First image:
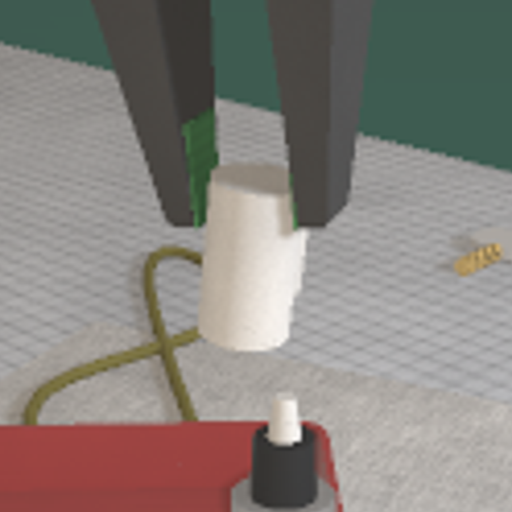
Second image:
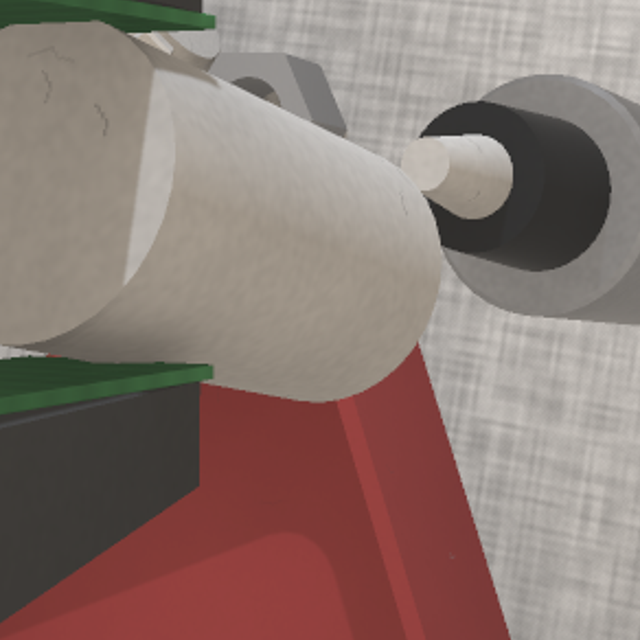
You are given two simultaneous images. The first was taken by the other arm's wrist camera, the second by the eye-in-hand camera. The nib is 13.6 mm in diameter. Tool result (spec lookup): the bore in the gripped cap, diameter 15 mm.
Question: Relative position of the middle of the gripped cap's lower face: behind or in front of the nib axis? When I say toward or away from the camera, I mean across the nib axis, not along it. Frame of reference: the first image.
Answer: behind
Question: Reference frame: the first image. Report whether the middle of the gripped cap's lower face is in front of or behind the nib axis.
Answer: behind
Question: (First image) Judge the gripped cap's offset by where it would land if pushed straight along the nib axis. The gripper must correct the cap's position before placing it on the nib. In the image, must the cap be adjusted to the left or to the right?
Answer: To the right
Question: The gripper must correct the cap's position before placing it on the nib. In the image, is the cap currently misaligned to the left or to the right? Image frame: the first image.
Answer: To the left
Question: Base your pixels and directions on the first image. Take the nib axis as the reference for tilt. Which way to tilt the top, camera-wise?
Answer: Away from the camera.
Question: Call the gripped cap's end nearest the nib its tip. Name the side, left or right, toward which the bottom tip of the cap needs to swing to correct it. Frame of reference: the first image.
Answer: right
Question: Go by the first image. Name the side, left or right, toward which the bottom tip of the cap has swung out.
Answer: left
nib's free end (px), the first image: (284, 396)
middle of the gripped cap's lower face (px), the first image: (242, 332)
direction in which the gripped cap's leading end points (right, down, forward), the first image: [-0.08, 0.84, 0.53]
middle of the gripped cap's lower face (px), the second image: (327, 273)
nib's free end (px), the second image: (425, 164)
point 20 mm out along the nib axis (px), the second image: (280, 126)
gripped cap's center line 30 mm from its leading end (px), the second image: (36, 177)
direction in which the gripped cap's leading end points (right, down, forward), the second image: [0.36, 0.21, 0.91]
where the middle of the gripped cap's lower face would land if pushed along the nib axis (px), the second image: (407, 282)
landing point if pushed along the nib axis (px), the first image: (242, 387)
